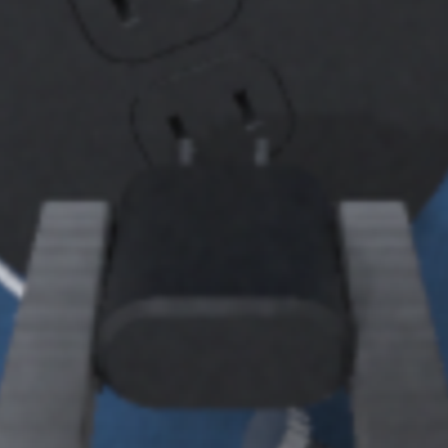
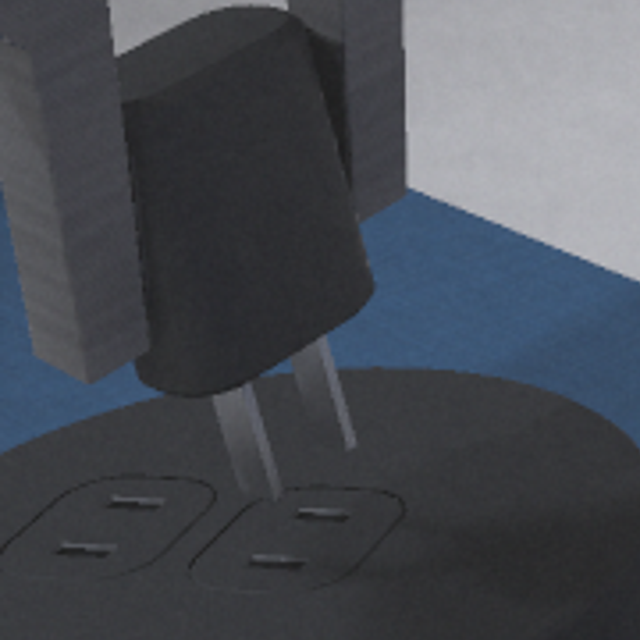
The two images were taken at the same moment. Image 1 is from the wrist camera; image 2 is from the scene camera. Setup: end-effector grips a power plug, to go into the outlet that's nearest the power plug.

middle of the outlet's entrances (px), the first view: [212, 121]
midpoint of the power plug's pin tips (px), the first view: [223, 153]
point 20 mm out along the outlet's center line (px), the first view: [222, 178]
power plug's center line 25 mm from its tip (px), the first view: [223, 228]
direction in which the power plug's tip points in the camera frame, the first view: [0.00, -0.48, 0.88]
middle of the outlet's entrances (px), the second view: [298, 538]
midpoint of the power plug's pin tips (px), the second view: [299, 470]
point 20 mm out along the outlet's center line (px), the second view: [272, 397]
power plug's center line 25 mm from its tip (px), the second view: [248, 295]
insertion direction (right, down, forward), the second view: [0.05, 0.91, 0.40]
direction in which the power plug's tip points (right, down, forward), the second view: [0.13, 0.88, 0.45]
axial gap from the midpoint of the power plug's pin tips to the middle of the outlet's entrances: 9.6 mm
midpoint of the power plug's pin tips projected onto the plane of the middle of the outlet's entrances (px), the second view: [312, 536]
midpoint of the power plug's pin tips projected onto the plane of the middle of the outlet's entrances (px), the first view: [219, 127]

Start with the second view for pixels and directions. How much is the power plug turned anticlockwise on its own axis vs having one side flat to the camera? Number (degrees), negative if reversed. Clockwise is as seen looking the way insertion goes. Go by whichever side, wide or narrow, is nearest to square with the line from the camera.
36

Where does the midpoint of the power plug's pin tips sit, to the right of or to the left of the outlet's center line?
right

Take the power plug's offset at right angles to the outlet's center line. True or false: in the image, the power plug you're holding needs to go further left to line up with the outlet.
True

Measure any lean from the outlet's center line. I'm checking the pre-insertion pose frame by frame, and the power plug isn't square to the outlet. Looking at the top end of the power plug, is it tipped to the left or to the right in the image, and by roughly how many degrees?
To the left, about 5°

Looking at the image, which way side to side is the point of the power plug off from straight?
Right

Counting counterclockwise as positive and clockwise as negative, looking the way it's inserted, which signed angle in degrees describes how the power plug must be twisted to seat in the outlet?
21°

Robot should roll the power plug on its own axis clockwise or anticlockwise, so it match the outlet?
anticlockwise

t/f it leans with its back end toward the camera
true

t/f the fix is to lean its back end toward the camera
false
